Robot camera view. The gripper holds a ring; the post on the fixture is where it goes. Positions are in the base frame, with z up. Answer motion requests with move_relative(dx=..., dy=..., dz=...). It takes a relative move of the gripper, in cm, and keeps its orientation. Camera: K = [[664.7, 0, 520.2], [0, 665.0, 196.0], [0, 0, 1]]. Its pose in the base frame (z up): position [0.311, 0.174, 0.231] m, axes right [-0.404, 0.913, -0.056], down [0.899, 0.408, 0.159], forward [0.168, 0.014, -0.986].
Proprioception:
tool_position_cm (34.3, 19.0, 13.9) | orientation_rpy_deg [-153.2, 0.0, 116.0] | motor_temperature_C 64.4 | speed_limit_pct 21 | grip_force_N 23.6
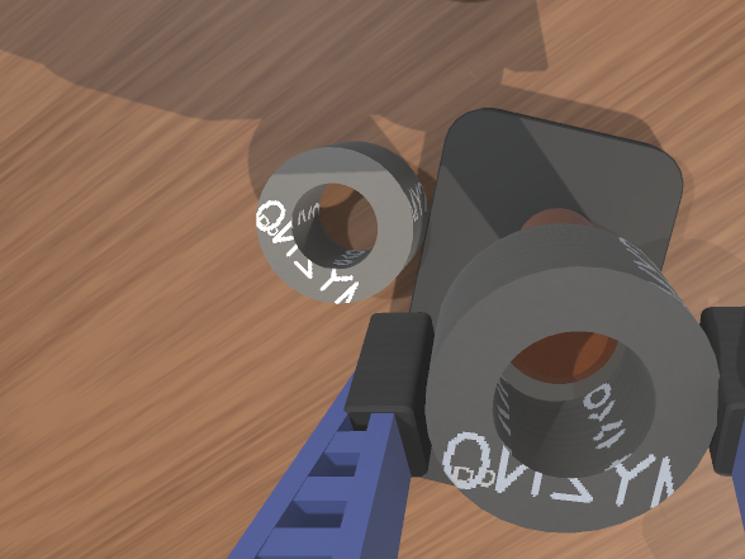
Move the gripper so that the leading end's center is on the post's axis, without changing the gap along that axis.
move_relative(dx=0.0, dy=0.0, dz=0.0)
